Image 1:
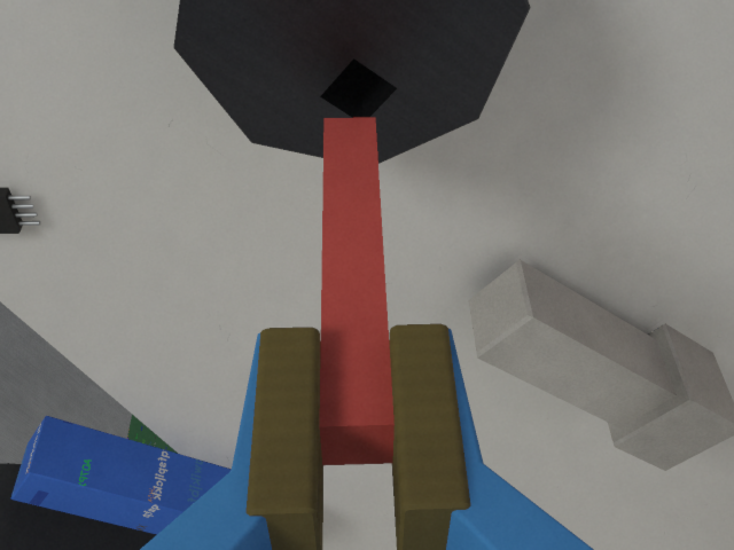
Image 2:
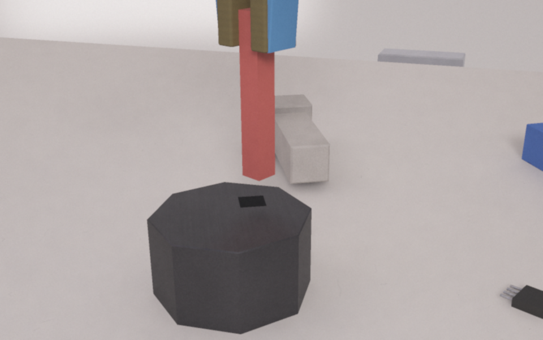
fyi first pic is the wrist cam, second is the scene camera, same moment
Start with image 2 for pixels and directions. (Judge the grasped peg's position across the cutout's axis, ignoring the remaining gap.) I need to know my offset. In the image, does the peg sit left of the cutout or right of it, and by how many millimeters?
Right of it, 3 mm
